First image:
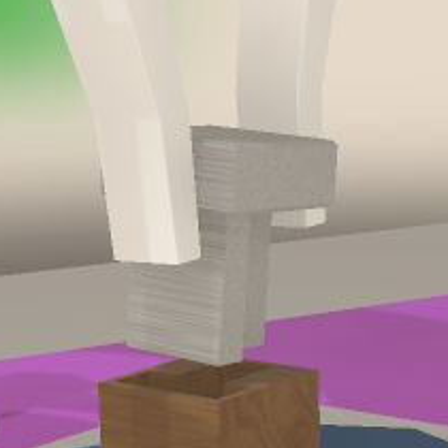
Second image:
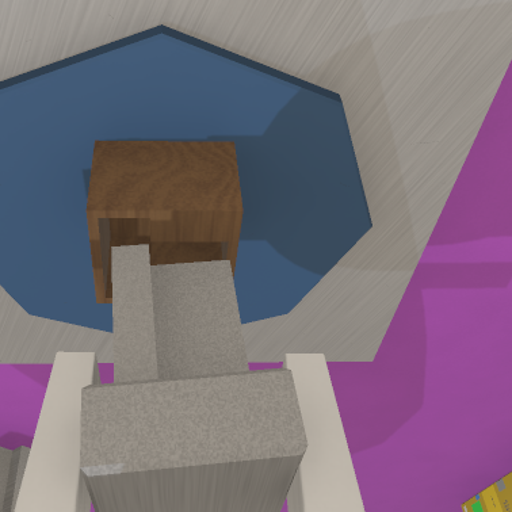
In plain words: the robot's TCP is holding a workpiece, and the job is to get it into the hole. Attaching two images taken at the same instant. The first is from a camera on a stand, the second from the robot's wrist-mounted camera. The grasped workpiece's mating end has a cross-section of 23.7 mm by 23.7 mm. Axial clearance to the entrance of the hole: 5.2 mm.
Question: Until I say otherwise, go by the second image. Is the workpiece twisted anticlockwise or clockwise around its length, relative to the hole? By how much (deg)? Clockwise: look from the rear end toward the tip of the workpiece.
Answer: 2 deg anticlockwise
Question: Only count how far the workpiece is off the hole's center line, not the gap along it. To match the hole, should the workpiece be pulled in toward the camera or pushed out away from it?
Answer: Pushed out
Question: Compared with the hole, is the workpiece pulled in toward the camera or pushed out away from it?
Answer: Pulled in
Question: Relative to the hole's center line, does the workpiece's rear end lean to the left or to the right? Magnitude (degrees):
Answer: 4 deg right
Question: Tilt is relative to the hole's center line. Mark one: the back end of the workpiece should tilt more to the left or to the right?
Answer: left
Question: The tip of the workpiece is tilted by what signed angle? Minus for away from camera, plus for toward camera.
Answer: +3°
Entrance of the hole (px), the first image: (209, 376)
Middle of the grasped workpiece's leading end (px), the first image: (209, 348)
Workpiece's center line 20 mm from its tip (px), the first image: (215, 250)
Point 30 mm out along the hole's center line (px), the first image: (204, 228)
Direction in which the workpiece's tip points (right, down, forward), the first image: [-0.07, 0.99, 0.12]
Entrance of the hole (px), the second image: (164, 260)
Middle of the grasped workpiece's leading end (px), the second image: (172, 276)
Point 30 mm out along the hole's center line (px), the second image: (164, 388)
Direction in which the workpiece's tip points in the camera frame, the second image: [-0.10, -0.73, 0.67]
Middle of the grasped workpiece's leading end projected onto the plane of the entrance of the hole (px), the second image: (172, 257)
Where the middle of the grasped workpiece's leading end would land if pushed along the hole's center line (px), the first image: (210, 373)
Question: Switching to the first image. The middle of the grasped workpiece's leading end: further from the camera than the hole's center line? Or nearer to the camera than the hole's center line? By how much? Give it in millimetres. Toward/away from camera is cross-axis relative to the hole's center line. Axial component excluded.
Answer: 2.0 mm further
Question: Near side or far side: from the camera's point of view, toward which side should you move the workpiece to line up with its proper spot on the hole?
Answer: Near side
